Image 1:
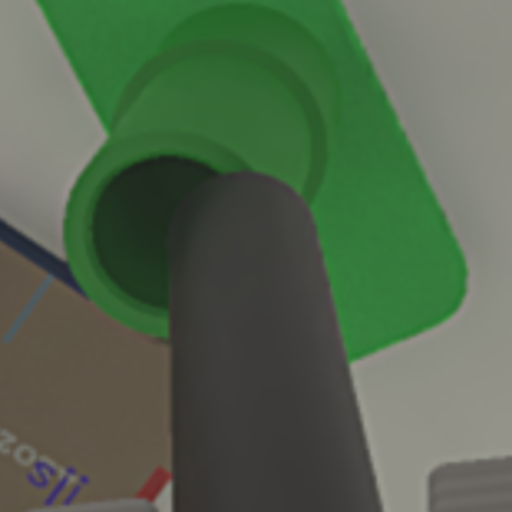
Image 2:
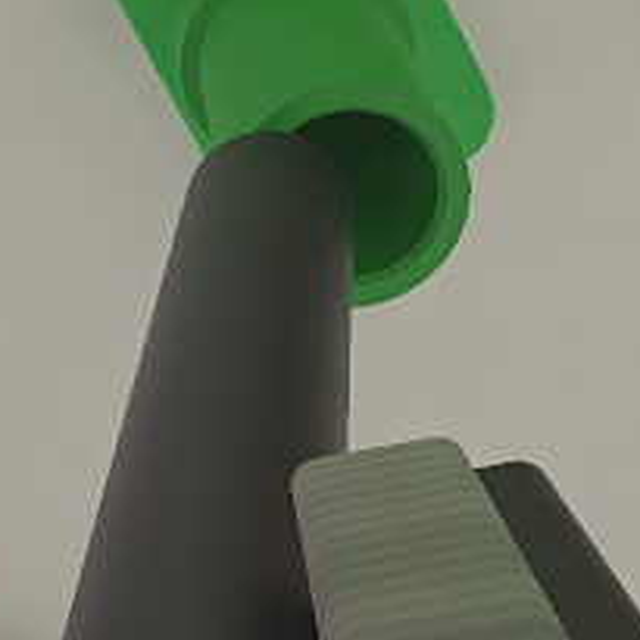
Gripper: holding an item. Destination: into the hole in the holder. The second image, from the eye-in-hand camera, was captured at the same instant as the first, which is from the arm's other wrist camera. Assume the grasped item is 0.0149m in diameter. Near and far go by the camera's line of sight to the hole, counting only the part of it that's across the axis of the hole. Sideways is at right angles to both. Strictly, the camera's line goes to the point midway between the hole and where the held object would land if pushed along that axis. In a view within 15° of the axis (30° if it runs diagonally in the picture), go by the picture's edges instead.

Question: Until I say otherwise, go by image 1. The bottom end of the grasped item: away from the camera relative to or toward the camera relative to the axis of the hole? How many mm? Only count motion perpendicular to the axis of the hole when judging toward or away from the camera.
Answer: toward, 3.2 mm
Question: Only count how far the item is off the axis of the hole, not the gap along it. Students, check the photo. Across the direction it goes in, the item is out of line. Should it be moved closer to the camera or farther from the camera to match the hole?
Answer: Farther
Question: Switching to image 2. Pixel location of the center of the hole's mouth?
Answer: (349, 198)
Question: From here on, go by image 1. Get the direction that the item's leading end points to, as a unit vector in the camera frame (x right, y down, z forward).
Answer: [-0.12, -0.34, 0.93]
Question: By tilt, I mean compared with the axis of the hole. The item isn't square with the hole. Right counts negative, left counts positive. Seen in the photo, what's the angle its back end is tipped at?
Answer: -10.2°
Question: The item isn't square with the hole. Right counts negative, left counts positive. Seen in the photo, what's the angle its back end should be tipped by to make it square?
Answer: 10.2°
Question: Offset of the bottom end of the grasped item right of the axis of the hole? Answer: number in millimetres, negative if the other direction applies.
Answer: 6.7
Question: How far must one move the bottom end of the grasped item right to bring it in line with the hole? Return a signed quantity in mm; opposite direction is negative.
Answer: -6.7
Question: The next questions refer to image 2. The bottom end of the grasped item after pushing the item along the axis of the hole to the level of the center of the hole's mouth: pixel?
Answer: (267, 203)
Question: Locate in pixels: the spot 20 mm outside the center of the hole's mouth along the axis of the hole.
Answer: (390, 308)
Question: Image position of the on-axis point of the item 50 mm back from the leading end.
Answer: (220, 536)
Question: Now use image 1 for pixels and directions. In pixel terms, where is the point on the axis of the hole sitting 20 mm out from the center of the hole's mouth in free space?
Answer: (134, 305)
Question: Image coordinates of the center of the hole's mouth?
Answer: (171, 236)
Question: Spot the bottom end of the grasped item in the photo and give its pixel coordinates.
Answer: (242, 241)
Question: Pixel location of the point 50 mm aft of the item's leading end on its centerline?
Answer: (274, 490)
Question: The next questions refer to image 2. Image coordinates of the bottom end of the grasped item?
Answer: (268, 210)
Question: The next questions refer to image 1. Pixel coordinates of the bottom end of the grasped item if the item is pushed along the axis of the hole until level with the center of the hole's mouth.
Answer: (244, 236)
